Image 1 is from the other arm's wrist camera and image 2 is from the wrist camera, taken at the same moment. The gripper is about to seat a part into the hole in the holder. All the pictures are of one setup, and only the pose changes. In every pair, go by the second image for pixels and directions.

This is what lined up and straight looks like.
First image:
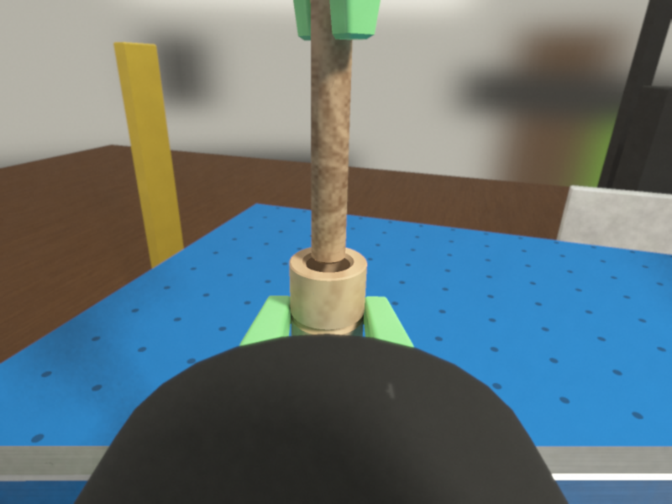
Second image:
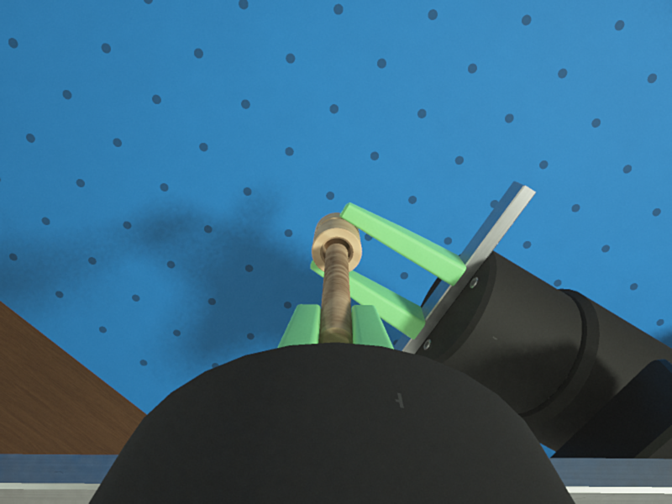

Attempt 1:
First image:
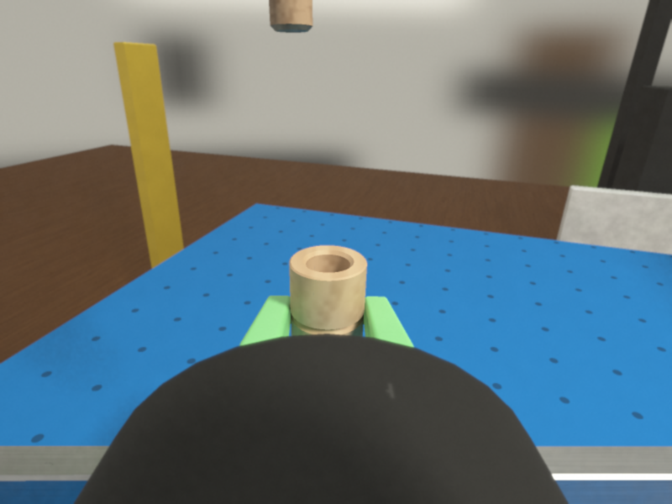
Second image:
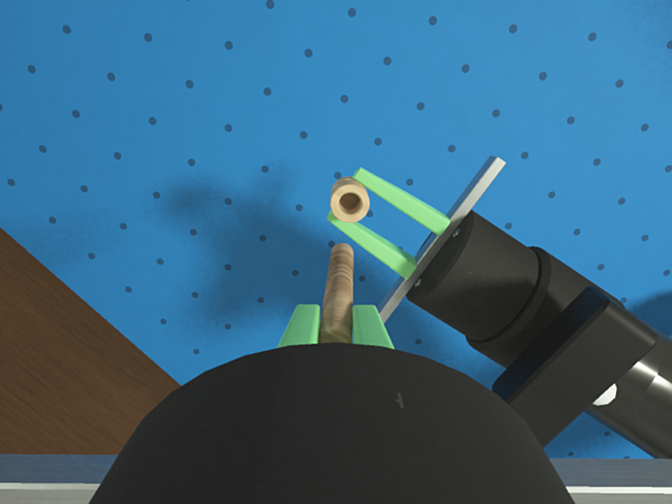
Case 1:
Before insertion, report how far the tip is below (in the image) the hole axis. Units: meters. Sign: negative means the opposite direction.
+0.0071
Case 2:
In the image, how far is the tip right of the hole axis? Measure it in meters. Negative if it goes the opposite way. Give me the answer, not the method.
-0.0043
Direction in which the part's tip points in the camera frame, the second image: [0.03, -0.33, 0.94]
